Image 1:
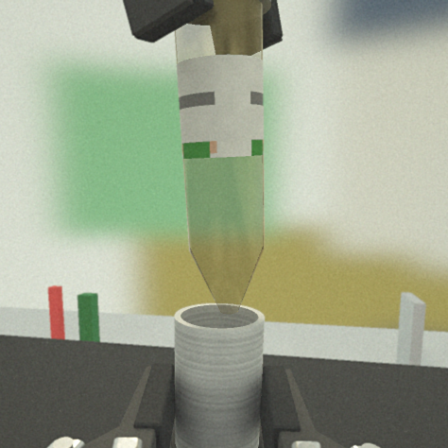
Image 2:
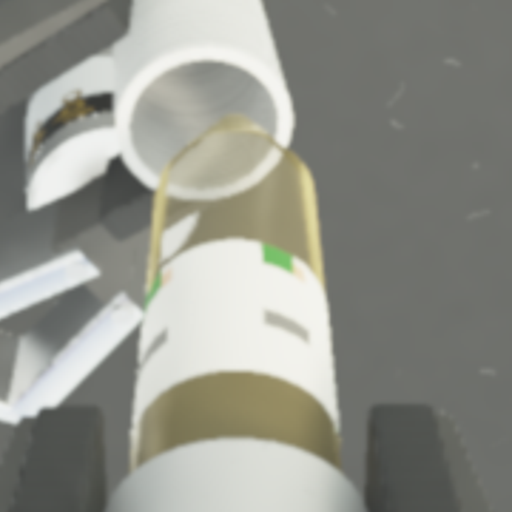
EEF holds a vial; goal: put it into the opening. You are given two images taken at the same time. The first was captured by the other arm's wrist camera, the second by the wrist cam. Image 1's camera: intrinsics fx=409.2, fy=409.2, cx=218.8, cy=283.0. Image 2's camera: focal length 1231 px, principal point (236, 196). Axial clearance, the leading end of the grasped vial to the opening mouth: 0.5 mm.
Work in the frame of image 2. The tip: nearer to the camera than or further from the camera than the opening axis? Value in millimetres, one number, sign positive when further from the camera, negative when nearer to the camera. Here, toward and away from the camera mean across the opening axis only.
1.2

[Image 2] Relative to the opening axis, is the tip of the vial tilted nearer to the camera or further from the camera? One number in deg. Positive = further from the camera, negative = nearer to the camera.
1

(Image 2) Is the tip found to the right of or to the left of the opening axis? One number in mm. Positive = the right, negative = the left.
5.0

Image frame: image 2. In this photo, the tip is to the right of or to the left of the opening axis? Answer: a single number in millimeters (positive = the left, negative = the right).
-5.0

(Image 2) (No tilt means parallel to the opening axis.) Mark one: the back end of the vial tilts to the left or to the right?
left
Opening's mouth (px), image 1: (219, 315)
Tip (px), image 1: (229, 310)
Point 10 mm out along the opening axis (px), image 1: (220, 285)
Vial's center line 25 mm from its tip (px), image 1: (226, 238)
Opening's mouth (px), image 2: (204, 126)
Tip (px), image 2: (234, 128)
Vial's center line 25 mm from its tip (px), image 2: (234, 211)
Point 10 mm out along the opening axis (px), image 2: (209, 157)
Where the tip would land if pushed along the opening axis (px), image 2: (234, 127)
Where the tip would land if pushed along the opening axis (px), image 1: (229, 312)

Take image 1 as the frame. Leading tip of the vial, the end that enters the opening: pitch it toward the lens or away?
Toward the lens

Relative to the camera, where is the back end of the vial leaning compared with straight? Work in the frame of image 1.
Toward the camera
